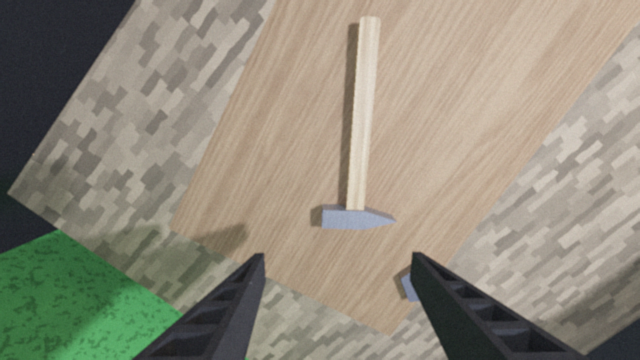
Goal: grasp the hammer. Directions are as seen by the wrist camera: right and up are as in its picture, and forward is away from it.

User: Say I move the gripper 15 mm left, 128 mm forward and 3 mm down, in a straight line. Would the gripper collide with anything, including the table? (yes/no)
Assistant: no

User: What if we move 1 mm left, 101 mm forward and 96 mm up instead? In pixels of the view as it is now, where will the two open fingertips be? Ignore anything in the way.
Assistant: [288, 120] and [368, 120]

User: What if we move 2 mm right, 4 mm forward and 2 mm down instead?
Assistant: [271, 268] and [412, 267]

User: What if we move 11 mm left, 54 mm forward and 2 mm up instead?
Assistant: [266, 237] and [367, 237]

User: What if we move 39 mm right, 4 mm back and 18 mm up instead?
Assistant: [344, 232] and [495, 231]

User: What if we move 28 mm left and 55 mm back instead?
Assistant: [117, 338] and [382, 335]

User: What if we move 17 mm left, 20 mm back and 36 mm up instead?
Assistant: [213, 197] and [388, 196]

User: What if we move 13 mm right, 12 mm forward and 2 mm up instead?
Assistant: [293, 256] and [425, 255]

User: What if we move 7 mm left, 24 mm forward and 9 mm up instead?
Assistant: [262, 238] and [383, 237]
